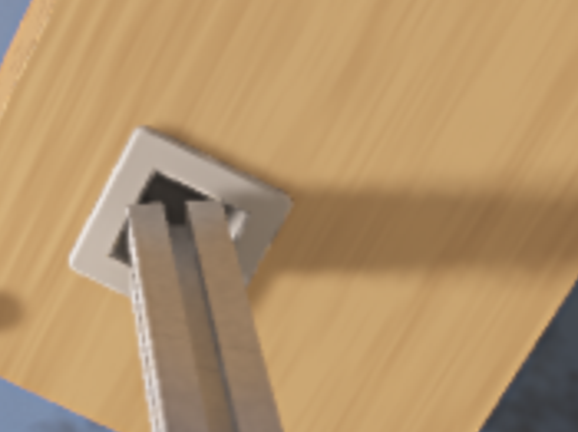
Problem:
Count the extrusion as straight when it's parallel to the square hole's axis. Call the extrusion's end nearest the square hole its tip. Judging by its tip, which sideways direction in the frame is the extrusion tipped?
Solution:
Left
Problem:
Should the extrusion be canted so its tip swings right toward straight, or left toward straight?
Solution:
Right
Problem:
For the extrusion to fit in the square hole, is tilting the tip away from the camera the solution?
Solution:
Yes
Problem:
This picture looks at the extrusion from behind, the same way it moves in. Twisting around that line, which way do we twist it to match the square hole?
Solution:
Clockwise.
